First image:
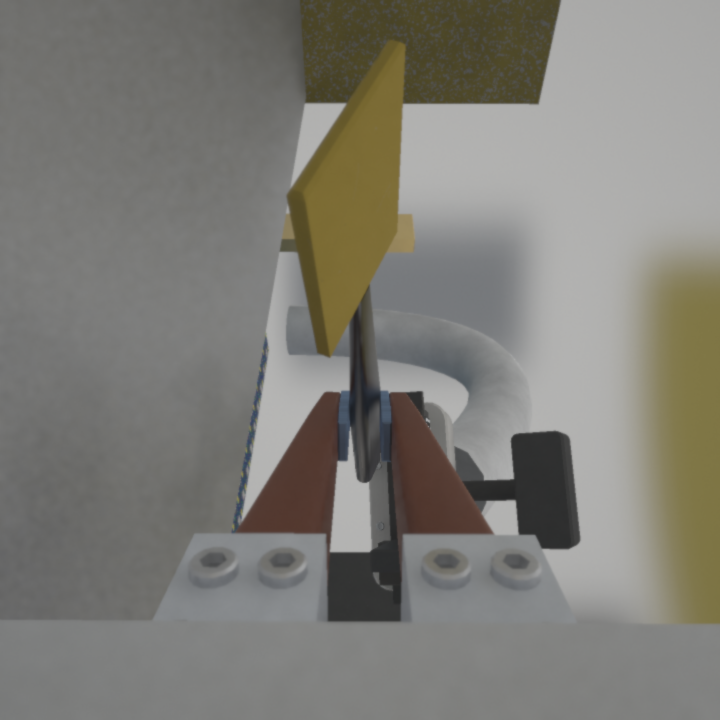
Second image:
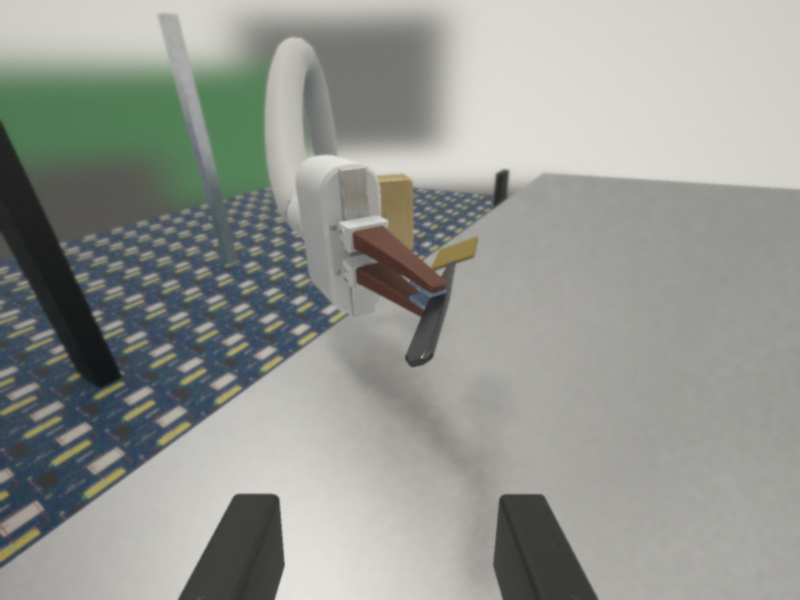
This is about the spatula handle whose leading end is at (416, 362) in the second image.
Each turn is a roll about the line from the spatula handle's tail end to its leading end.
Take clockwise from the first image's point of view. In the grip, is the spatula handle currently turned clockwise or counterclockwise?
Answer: Clockwise
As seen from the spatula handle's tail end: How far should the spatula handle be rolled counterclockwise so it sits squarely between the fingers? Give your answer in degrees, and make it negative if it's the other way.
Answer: 24.0
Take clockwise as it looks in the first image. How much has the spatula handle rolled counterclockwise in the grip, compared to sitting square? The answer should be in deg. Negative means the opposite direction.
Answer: -24.0
